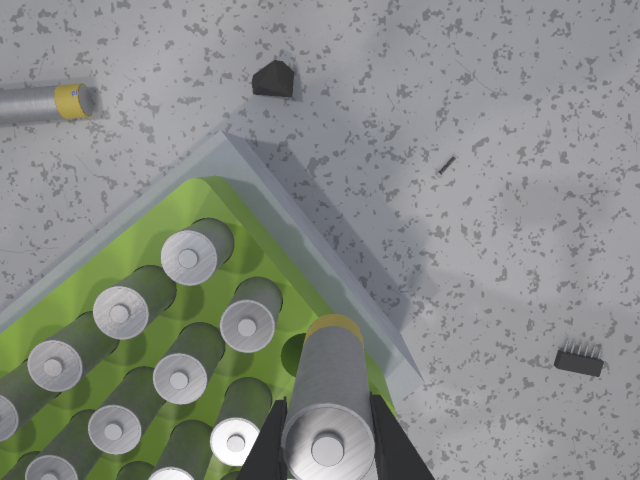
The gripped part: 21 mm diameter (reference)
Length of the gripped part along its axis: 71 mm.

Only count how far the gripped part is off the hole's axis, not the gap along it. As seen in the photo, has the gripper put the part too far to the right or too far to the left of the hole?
It has put it too far to the right.
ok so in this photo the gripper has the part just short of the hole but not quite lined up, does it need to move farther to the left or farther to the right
farther to the left
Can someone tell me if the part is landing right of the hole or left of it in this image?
It's landing right of it.
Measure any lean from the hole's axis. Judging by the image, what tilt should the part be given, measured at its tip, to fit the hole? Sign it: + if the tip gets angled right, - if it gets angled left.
-3°
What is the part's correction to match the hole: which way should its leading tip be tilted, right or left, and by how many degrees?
Left, 3 degrees
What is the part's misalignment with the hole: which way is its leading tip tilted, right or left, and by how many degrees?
Right, 3 degrees
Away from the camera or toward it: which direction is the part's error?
Toward the camera.
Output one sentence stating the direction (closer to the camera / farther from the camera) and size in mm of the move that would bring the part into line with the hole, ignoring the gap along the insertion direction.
Move it 23.0 mm farther from the camera.
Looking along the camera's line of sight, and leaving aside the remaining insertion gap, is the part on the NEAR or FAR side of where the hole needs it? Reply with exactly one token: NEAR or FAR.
NEAR
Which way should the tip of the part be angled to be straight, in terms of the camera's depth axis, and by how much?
Toward the camera, 2°
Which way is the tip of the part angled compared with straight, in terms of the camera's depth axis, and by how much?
Away from the camera, 2°
